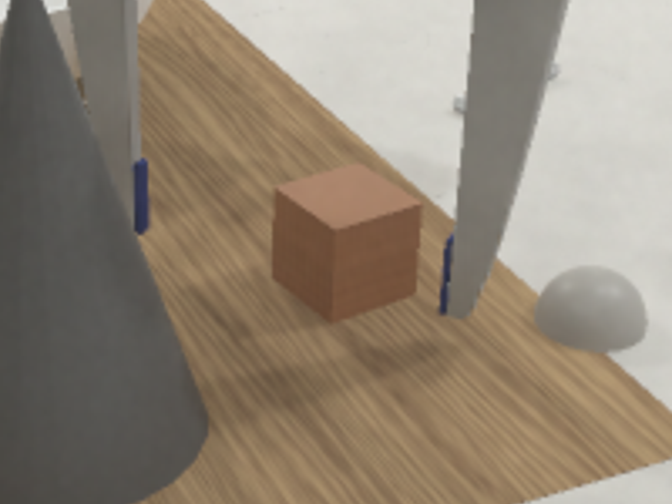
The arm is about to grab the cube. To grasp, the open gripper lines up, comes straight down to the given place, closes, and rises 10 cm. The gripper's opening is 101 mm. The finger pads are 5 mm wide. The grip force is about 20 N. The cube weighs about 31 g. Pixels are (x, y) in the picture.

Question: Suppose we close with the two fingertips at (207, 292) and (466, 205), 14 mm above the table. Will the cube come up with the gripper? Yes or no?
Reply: Yes
